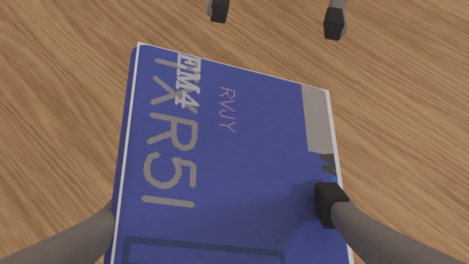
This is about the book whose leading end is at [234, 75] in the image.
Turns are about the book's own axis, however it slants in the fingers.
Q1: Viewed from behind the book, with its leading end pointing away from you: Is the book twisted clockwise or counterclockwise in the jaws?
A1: clockwise

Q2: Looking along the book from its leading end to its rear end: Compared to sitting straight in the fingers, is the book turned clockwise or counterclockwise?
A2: counterclockwise

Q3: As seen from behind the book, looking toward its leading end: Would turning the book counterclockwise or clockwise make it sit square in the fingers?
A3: counterclockwise

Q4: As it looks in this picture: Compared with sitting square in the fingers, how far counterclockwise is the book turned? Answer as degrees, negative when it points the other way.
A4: -23
